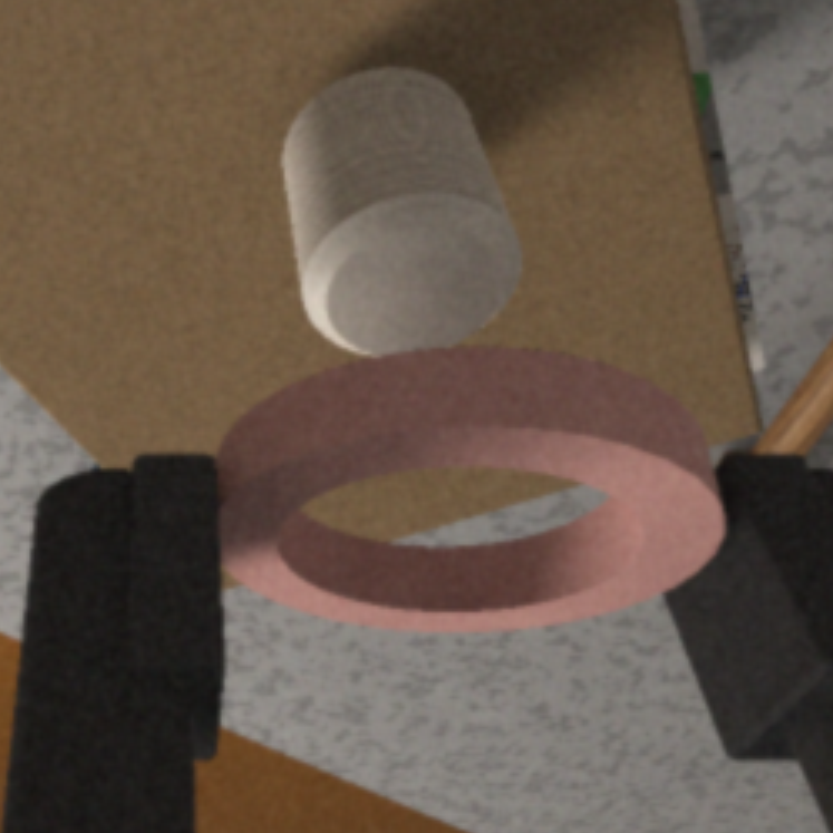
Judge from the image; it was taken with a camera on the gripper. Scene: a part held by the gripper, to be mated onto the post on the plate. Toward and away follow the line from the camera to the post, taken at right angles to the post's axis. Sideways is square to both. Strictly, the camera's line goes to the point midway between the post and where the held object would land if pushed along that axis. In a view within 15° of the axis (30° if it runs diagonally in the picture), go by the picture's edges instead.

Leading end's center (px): [446, 477]
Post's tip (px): [414, 295]
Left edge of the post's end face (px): [328, 317]
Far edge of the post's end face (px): [428, 353]
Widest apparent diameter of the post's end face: 182 px
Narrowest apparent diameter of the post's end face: 127 px
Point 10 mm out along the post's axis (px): [434, 372]
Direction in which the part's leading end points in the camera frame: [0.09, -0.83, 0.55]
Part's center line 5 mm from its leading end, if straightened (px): [457, 523]
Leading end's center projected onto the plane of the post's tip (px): [417, 361]
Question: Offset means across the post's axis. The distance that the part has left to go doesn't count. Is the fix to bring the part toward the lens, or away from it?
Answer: Toward the lens, 9.1 mm.
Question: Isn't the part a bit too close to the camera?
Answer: No
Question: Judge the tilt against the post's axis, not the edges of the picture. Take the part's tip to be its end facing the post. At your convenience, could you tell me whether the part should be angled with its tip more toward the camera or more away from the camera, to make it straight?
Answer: Away
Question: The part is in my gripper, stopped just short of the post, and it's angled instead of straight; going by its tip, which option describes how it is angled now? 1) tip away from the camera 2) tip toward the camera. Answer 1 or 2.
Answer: 2
